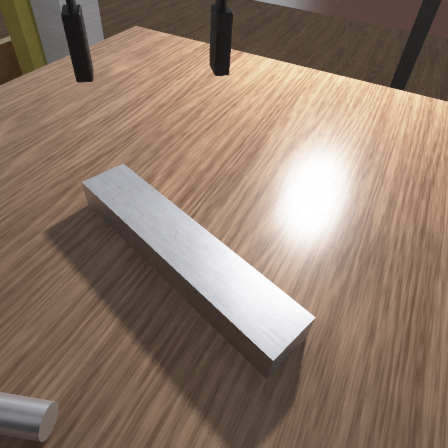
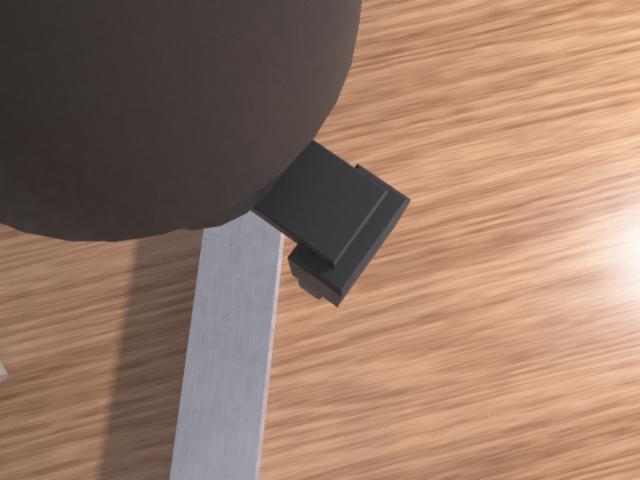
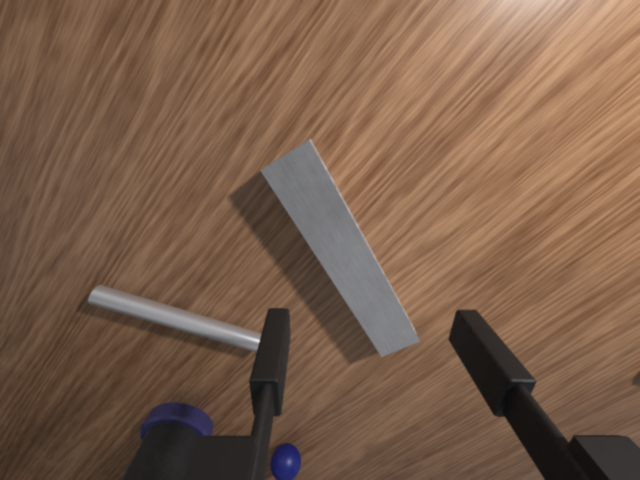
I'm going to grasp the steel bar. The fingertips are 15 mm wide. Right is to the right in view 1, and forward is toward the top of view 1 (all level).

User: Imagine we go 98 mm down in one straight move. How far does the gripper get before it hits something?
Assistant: All the way
